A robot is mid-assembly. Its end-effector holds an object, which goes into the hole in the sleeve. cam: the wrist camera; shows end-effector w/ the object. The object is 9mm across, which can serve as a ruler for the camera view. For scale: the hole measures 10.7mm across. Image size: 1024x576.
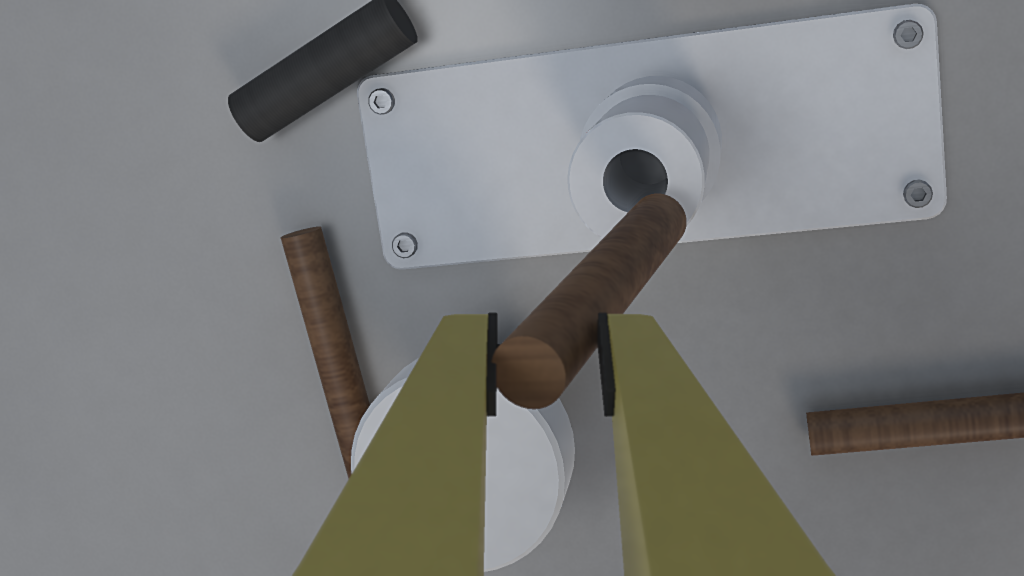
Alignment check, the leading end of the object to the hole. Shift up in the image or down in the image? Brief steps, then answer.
Tip at (659, 220), hole at (635, 181)
Gap along the axis ≈ 5.8 mm
Pushed straight in, it lands at (661, 213)
Its miss has a component of 31.4 px down in the image
Scale that way ≈ 5.98 px/mm
Offset = 31.4 / 5.98 = 5.3 mm
Final answer: up
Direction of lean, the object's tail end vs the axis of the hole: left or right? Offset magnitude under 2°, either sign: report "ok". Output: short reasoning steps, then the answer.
Tip at (659, 220)
50 mm back along its center line: (564, 330)
If it were straight, that would be at (631, 301)
The difference has a component of 67.0 px left
At about 8.11 px/mm, that's 67.0 / 8.11 = 8.3 mm
Its tail end leans asin(8.3 / 50) = 10° that way, so its tip points right
Final answer: left
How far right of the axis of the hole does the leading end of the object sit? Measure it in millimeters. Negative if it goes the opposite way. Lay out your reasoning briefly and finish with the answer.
Tip at (659, 220), hole at (635, 181)
Gap along the axis ≈ 5.8 mm
Pushed straight in, it lands at (661, 213)
Its miss has a component of 27.1 px right
Scale that way ≈ 6.08 px/mm
Offset = 27.1 / 6.08 = 4.5 mm
Final answer: 4.5
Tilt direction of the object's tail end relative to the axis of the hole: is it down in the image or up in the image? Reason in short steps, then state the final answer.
Tip at (659, 220)
50 mm back along its center line: (564, 330)
If it were straight, that would be at (631, 301)
The difference has a component of 34.3 px down in the image
At about 7.83 px/mm, that's 34.3 / 7.83 = 4.4 mm
Its tail end leans asin(4.4 / 50) = 5° that way, so its tip points up in the image
Final answer: down
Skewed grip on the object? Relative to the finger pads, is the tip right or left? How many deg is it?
20° right
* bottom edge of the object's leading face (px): (658, 247)
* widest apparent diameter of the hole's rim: 65 px
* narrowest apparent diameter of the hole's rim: 64 px
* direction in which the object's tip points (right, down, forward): [0.34, -0.32, 0.88]
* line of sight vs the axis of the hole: 11°
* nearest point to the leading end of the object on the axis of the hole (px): (632, 187)
